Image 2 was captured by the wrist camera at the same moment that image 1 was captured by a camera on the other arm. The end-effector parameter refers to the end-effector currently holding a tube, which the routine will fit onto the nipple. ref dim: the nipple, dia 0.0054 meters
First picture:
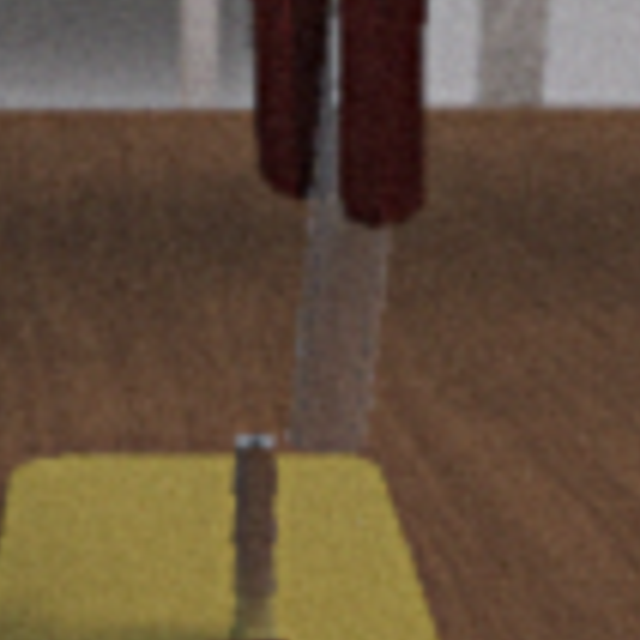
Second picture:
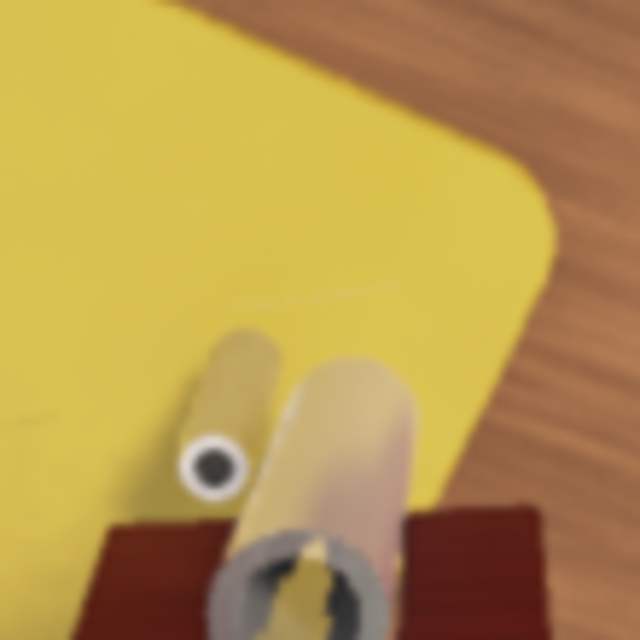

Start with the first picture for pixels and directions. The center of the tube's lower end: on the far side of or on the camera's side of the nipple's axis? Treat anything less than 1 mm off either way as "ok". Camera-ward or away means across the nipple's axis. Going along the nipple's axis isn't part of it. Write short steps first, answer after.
The first picture: leading end at [326, 444], nipple at [255, 441]
The second picture: leading end at [352, 421], nipple at [214, 468]
Let g be the gap along the axis, d the offset away from the first picture's camera, and s the offset to the right in the first picture
s ≈ 7.7 mm
In the first picture it looks -0.3 mm out along the axis: 0.94 g + 0.34 d - 0.01 s = -0.3
In the second picture it looks 7.5 mm across the axis (right is positive): -0.98 d + 0.22 s = 7.5
Solving: g = 1.9 mm, d = -5.9 mm
So: camera's side
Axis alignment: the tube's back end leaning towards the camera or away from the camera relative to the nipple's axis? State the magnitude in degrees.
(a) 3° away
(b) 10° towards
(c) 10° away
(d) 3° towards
a
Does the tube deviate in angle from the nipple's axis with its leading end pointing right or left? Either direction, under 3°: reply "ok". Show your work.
Leading end at [326, 444]
20 mm back along its center line: [346, 259]
If it were straight, that would be at [331, 261]
The difference has a component of 15.3 px right
At about 9.72 px/mm, that's 15.3 / 9.72 = 1.6 mm
Its back end leans asin(1.6 / 20) = 5° that way, so its leading end points left
So: left
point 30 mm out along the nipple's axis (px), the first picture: [257, 169]
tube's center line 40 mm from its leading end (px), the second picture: [307, 586]
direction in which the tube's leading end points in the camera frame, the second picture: [0.00, -0.17, 0.98]
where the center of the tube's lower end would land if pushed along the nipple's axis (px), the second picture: [354, 413]
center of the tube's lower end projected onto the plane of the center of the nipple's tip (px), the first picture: [325, 461]
